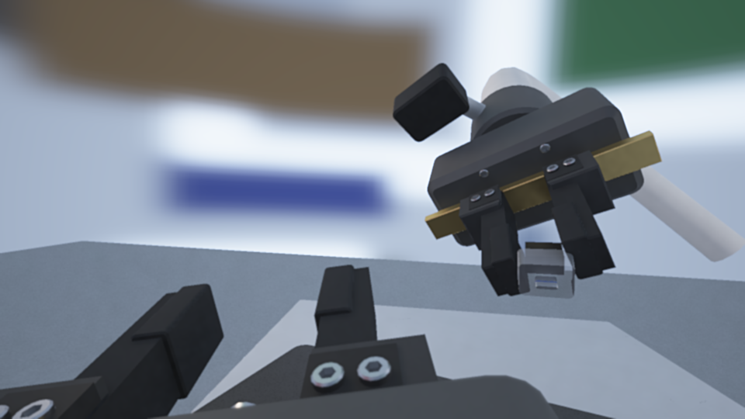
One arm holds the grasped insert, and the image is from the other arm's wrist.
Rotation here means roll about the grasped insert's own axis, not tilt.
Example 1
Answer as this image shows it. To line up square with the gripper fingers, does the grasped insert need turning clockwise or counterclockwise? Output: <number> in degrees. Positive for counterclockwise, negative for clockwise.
+21
